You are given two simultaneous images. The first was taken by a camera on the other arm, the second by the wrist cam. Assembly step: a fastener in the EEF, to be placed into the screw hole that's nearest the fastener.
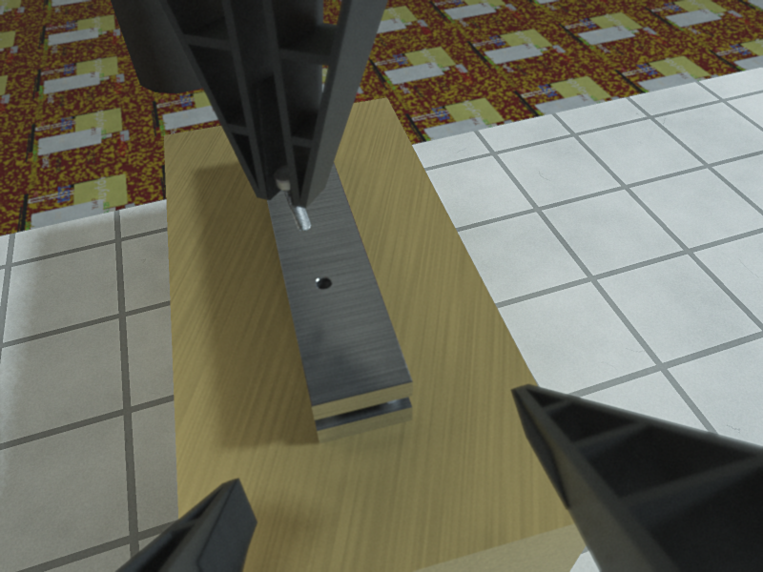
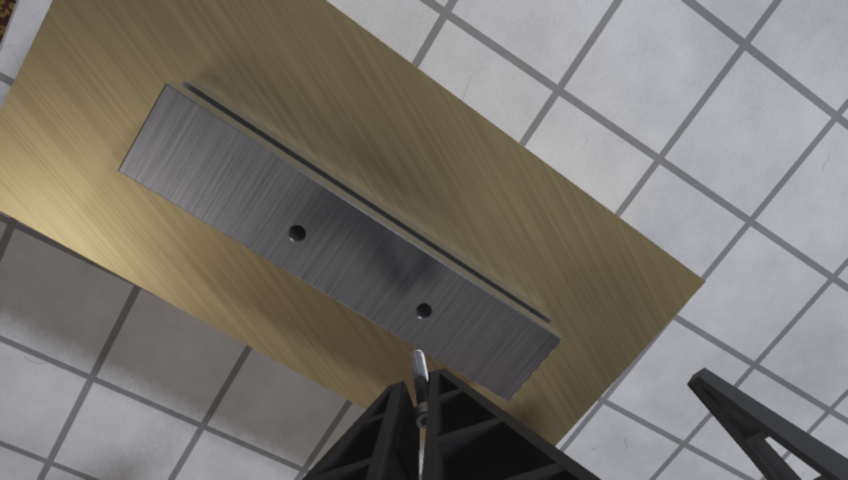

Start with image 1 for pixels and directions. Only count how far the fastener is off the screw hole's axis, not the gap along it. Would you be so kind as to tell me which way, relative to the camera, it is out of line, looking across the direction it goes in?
Away from the camera

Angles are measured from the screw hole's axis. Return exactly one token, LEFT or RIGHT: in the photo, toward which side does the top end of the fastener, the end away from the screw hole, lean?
LEFT

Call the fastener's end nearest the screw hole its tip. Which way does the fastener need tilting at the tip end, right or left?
Left

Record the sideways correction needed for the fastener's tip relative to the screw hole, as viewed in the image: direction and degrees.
Left, 6°

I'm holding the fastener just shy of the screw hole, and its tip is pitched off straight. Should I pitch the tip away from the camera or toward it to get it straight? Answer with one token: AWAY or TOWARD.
TOWARD

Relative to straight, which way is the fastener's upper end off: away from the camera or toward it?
Its upper end is off toward the camera.

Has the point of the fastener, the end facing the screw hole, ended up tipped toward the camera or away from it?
Away from it

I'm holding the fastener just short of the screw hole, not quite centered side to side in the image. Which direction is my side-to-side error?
Leftward.

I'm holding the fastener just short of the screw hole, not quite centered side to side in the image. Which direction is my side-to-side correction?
Rightward.
